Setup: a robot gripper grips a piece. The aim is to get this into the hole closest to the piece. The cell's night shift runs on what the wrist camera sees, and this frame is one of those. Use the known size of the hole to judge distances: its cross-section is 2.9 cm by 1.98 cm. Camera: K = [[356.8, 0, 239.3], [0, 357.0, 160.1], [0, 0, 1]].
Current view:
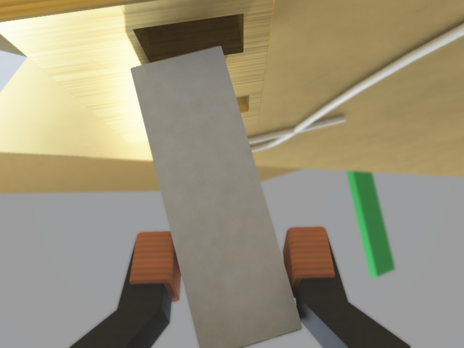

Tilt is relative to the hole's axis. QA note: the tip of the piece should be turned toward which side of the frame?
Right
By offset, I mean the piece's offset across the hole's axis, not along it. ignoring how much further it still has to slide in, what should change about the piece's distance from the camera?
make it closer
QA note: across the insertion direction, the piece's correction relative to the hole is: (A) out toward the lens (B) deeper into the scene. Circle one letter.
A
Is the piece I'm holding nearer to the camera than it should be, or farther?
It's farther than it should be.
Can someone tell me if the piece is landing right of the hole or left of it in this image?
It's landing left of it.
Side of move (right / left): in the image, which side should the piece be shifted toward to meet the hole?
Right
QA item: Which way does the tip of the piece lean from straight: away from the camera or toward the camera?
The tip leans 4° toward the camera.
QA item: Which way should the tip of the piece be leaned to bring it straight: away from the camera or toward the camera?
The tip should be leaned 4° away from the camera.
